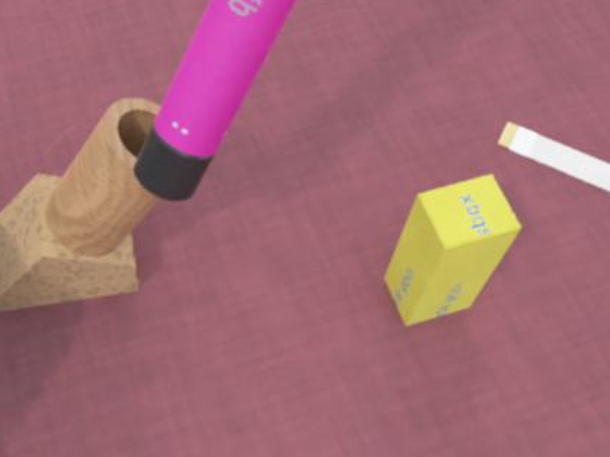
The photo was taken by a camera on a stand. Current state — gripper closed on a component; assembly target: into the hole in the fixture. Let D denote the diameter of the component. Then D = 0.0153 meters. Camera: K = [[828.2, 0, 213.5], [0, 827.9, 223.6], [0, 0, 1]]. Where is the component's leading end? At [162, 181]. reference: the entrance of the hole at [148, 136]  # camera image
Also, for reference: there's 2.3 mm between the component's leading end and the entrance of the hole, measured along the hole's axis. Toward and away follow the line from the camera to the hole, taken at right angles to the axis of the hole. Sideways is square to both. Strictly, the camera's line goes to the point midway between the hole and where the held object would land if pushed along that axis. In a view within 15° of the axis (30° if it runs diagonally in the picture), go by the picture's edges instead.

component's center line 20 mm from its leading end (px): [197, 112]
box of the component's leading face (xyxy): [136, 163, 189, 201]
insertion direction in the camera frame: [-0.49, 0.50, 0.72]
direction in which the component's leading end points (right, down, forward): [-0.41, 0.72, 0.56]
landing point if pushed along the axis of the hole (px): [158, 186]
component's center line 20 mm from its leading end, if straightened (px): [204, 132]
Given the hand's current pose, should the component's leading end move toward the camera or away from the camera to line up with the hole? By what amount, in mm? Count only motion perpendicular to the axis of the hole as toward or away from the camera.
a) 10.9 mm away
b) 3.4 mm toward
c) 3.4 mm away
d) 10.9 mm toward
a
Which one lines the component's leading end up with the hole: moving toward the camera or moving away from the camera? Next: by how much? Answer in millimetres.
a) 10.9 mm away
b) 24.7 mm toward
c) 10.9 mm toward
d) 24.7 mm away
a
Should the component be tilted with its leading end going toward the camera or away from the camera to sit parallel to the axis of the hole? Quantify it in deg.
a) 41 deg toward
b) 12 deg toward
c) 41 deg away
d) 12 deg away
d
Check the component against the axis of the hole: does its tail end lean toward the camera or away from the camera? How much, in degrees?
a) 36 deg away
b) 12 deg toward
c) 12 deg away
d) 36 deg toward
c
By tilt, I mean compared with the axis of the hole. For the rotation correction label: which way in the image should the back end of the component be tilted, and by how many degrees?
Right, 11°
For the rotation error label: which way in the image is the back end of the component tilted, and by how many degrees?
Left, 11°
